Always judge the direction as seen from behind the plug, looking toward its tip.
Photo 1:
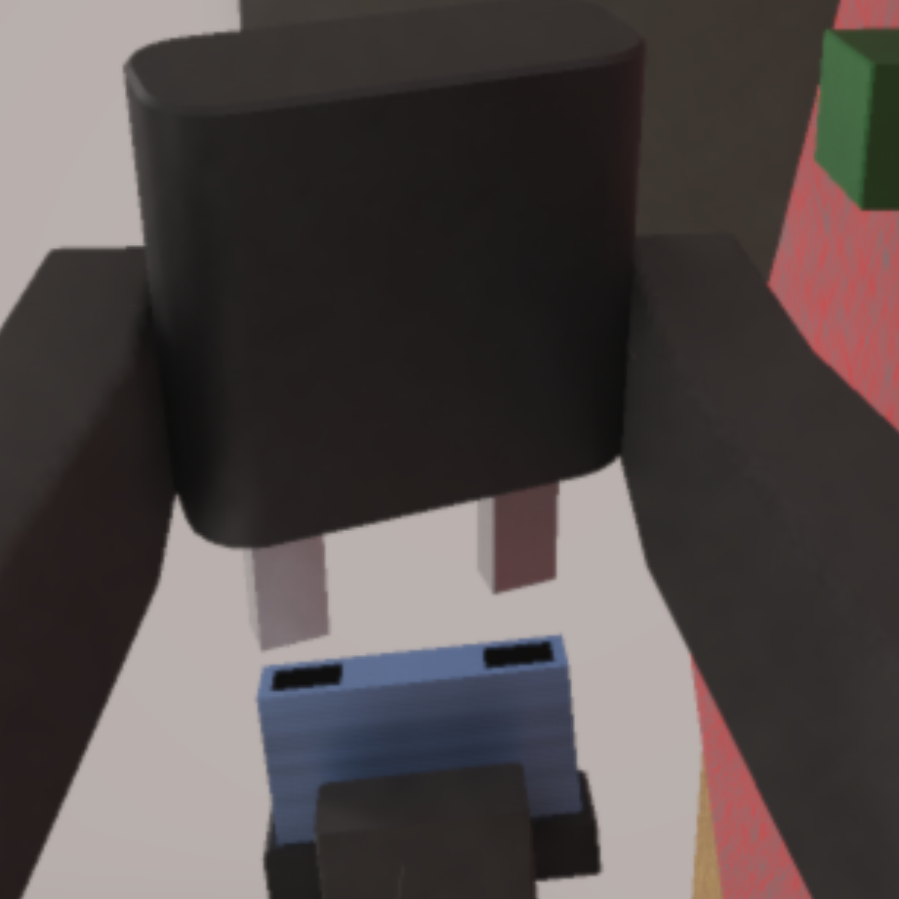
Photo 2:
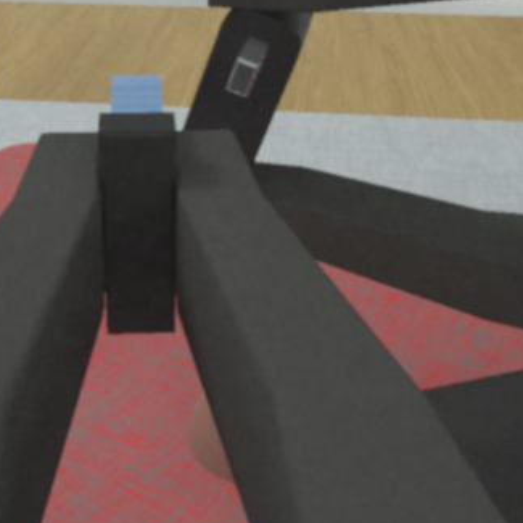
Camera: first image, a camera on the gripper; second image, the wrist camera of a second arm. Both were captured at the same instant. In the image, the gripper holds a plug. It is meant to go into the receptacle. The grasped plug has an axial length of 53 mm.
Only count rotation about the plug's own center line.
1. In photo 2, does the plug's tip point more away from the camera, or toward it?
toward
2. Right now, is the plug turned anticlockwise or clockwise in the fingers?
anticlockwise
